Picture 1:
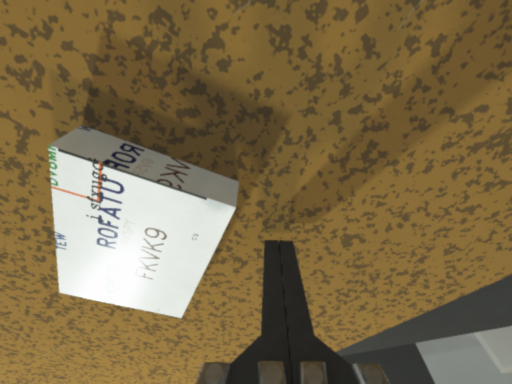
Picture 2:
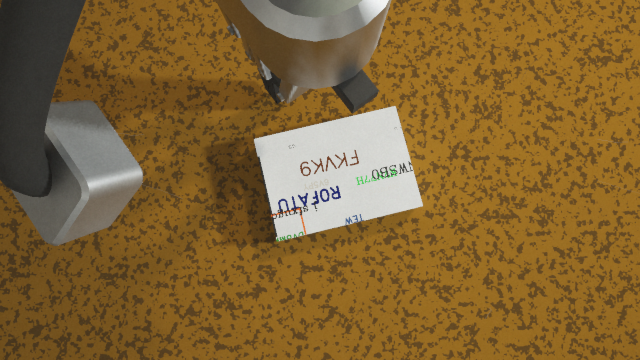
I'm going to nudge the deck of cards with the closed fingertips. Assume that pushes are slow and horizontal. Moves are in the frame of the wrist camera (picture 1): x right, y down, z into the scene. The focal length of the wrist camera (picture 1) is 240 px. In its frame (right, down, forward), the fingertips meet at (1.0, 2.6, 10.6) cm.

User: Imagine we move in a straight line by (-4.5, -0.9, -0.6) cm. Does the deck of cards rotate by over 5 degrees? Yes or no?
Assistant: Yes
